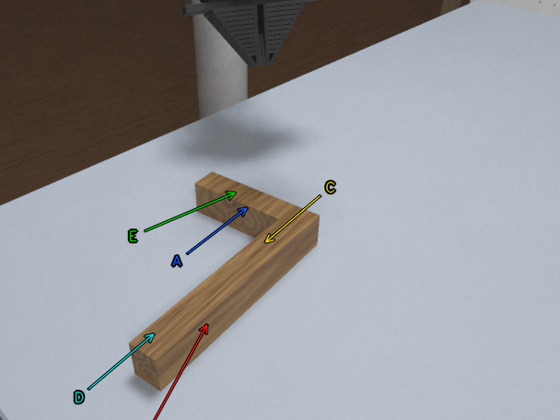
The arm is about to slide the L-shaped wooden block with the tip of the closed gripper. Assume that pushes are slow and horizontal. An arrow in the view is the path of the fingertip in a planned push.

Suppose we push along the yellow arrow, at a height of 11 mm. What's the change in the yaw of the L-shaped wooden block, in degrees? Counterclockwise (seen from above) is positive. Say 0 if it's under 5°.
0
